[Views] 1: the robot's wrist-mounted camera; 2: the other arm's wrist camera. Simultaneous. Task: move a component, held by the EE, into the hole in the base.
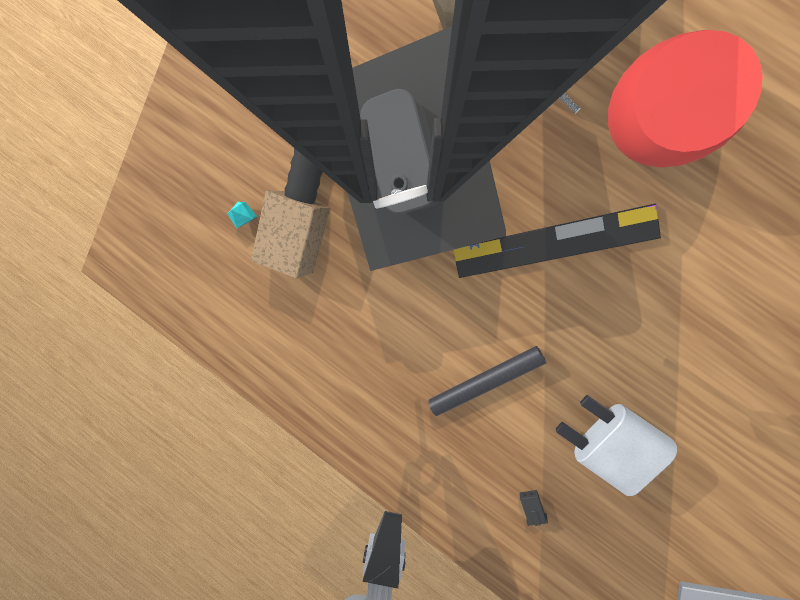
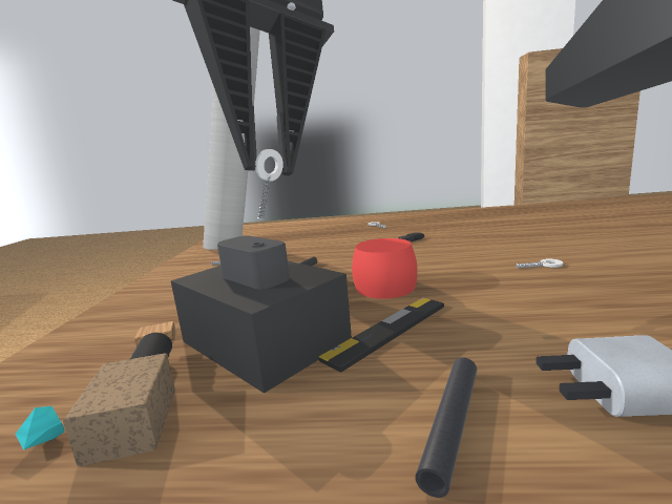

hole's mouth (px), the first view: (398, 183)
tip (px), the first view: (395, 194)
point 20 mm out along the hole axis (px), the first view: (386, 181)
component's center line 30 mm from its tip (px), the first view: (400, 196)
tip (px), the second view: (260, 219)
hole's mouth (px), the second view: (257, 243)
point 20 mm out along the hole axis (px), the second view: (252, 210)
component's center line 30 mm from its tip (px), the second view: (269, 166)
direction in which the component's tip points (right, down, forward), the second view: [-0.19, 0.97, 0.15]
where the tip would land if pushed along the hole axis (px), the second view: (264, 243)
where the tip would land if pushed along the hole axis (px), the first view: (404, 194)
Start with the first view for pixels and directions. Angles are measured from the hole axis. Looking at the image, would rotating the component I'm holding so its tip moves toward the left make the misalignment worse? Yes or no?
Yes
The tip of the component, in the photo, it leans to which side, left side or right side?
left
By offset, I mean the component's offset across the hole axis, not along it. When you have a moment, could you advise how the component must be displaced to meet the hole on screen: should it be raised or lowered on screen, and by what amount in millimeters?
Raised, 4.8 mm
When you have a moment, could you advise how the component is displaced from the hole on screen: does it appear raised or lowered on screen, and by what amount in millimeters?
Lowered, 4.8 mm
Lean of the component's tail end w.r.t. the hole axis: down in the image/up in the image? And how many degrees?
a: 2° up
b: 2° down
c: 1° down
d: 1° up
b
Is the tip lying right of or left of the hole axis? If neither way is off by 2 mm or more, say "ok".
right
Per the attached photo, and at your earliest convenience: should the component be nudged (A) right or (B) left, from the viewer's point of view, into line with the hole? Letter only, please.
B
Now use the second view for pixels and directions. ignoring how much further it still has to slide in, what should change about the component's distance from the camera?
make it farther
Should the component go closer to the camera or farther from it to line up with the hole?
Farther
